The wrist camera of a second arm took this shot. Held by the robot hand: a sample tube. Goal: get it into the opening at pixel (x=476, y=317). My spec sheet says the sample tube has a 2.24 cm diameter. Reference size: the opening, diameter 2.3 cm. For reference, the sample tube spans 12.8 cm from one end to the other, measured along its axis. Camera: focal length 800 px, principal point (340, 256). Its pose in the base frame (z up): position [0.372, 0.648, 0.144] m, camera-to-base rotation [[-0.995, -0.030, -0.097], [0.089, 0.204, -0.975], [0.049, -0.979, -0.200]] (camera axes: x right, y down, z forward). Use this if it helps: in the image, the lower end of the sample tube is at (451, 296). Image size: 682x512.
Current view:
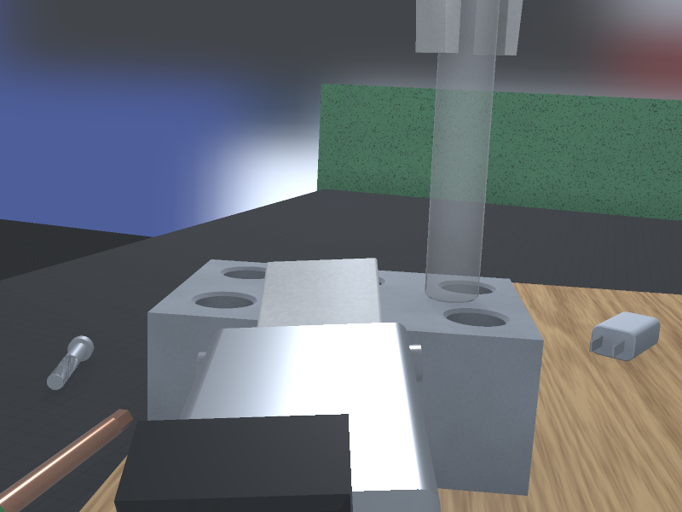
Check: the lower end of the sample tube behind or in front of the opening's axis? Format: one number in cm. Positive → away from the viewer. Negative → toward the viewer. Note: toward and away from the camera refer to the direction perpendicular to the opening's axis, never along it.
2.4
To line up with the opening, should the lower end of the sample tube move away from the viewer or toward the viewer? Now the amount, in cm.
2.4 cm toward
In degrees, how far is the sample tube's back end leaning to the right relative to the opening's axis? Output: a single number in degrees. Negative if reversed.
-1
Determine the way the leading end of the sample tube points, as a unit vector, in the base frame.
[-0.02, -0.03, -1.00]
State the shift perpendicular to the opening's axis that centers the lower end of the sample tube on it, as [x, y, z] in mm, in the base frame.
[-4.2, 25.9, 0.0]
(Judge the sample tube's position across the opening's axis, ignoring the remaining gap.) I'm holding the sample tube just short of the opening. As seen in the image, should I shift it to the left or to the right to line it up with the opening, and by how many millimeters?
To the right, 11 mm
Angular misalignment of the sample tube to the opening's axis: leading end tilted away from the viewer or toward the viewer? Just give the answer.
Away
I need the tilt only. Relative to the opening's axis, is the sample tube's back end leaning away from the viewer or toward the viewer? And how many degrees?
2° toward
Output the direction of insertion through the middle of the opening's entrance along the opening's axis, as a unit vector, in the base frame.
[0.00, 0.00, -1.00]
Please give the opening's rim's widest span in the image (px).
60
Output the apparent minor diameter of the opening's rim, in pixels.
15
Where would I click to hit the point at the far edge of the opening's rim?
(476, 309)
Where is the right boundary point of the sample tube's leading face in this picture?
(475, 297)
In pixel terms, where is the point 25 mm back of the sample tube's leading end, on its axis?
(455, 237)
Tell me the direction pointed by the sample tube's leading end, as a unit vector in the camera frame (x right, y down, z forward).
[-0.03, 0.97, 0.24]
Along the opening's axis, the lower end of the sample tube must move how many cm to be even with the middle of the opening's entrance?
0.2 cm
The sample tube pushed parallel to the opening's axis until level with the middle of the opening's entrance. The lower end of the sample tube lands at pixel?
(451, 299)
